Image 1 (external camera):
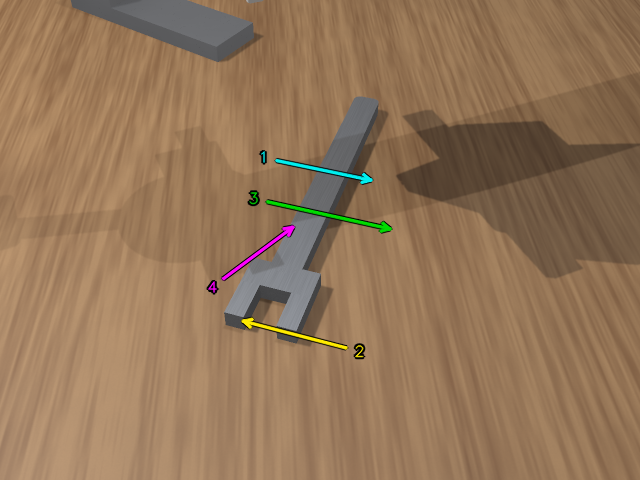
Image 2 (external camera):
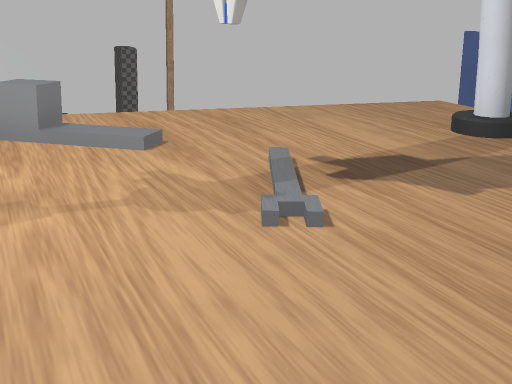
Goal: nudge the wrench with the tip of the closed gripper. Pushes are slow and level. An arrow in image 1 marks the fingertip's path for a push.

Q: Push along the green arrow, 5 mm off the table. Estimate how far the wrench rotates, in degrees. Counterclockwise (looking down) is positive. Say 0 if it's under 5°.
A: 29
